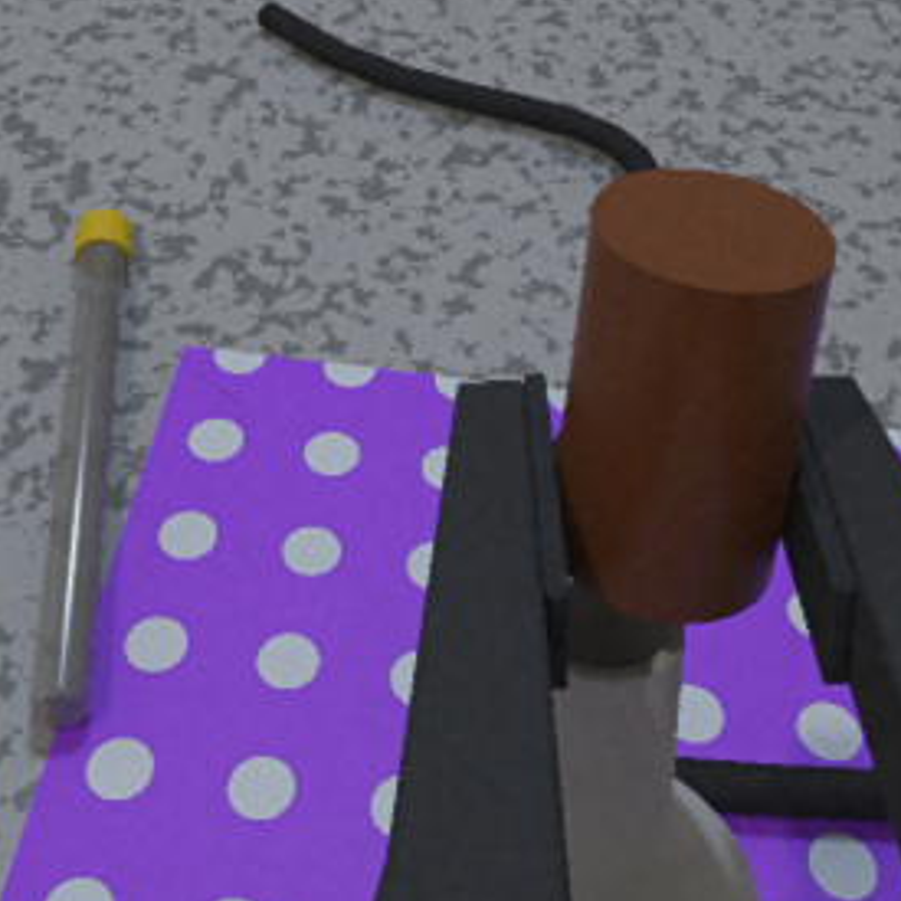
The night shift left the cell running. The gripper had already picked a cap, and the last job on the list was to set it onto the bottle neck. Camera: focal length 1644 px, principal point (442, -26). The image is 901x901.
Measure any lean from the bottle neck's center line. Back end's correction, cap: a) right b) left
b
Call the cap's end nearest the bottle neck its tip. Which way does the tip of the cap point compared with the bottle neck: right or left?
Left
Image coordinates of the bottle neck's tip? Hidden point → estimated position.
(601, 621)
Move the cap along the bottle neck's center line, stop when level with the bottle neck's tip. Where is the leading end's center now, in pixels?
(653, 629)
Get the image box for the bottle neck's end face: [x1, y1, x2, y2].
[519, 569, 684, 679]
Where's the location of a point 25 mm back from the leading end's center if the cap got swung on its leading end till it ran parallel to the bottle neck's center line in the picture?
(681, 255)
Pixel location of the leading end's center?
(659, 545)
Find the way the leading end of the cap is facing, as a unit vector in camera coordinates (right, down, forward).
[-0.09, 0.93, 0.36]
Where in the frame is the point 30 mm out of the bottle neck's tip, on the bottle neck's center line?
(623, 284)
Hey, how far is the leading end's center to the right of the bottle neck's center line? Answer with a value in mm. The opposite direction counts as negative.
4
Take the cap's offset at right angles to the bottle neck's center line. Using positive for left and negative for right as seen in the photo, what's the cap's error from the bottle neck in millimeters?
-4 mm
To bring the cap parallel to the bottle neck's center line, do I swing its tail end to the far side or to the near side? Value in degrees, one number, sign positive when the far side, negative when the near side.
3.5
